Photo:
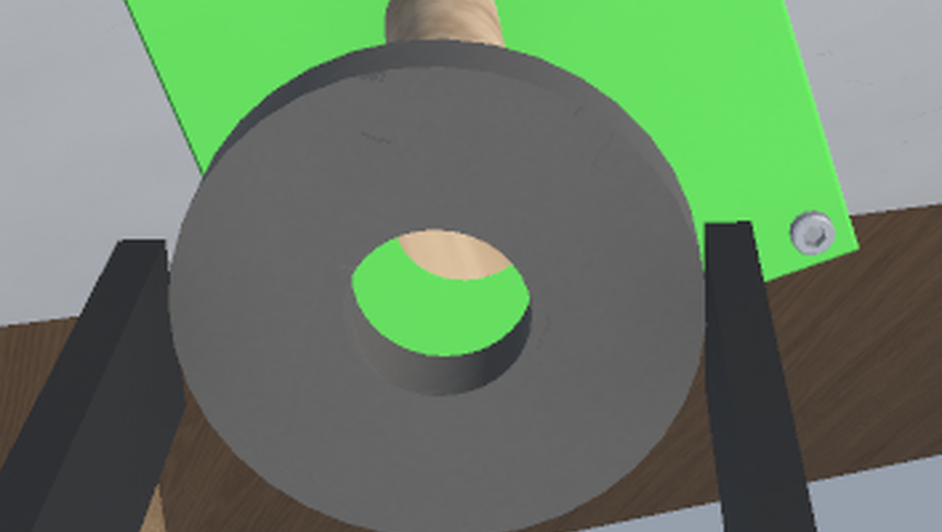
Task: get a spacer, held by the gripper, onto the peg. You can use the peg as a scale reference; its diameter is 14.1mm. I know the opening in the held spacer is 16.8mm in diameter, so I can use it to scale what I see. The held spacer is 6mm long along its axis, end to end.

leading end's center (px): (442, 277)
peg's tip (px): (467, 214)
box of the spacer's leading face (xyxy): [184, 38, 699, 493]
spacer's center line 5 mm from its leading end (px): (438, 305)
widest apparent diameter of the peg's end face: 147 px
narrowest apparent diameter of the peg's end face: 131 px
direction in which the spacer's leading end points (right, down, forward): [0.01, -0.31, 0.95]
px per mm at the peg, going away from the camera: 9.4
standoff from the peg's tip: 7 mm
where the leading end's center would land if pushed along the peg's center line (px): (439, 242)
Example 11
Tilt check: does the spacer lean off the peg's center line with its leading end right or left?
right
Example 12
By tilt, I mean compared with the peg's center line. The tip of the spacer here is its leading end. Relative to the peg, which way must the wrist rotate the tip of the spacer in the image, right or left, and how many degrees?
Left, 7 degrees
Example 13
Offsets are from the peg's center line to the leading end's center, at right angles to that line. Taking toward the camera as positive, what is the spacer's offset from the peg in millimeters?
-3 mm
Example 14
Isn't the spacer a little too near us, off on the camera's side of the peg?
No
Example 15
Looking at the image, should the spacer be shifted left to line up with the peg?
No
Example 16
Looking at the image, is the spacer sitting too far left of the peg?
Yes
